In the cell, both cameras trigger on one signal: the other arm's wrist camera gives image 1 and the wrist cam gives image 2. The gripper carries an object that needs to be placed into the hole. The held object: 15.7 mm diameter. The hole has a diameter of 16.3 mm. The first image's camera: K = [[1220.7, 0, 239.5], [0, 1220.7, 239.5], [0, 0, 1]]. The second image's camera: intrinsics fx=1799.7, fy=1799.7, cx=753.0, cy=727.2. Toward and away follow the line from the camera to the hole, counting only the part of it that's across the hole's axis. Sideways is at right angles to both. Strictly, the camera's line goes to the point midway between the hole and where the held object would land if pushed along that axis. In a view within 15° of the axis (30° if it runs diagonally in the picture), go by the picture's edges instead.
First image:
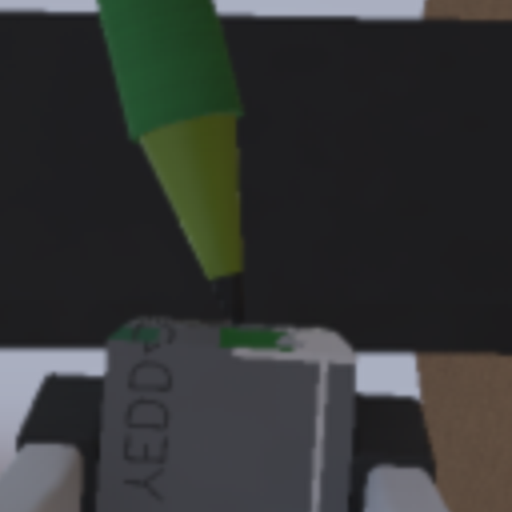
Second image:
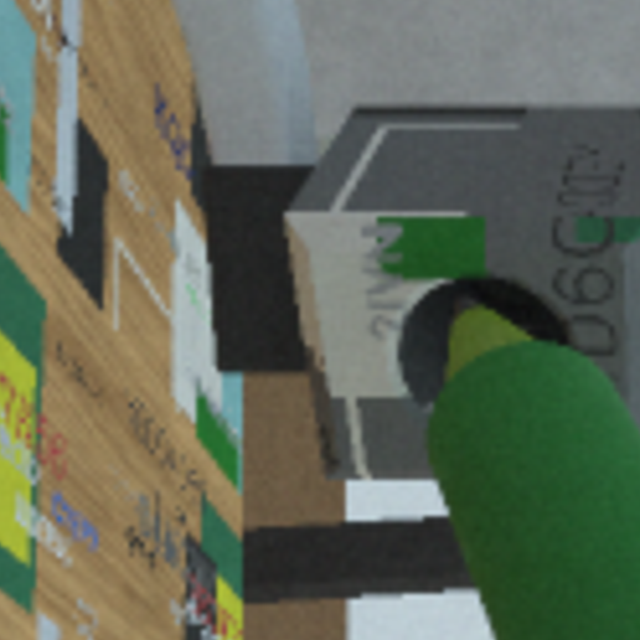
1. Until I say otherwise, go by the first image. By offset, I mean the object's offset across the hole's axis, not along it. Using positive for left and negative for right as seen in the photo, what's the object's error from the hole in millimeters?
-1.2 mm
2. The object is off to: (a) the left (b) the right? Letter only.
b
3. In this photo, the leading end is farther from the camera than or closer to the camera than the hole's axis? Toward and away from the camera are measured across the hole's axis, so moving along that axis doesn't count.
Closer
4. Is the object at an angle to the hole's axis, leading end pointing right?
Yes
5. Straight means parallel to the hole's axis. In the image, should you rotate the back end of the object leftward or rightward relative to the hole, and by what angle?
Rightward, 18°
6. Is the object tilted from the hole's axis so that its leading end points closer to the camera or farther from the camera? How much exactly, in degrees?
1 deg closer
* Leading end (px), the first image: (238, 325)
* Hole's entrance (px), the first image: (229, 325)
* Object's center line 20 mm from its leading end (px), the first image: (201, 182)
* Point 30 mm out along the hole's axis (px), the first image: (243, 113)
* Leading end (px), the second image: (463, 303)
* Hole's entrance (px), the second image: (484, 364)
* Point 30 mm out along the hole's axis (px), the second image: (434, 520)
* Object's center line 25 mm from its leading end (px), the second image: (519, 420)
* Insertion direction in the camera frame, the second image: [0.01, -0.58, 0.82]
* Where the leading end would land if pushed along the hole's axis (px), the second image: (464, 302)
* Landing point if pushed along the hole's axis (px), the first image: (238, 328)
